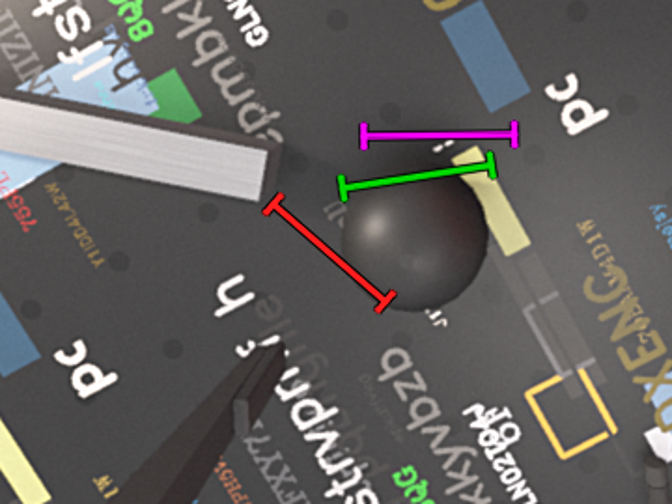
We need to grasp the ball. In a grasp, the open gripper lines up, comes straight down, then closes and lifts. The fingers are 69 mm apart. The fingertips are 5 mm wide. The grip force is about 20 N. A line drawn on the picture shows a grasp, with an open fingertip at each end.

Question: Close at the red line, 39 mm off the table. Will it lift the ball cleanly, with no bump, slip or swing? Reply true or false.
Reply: false
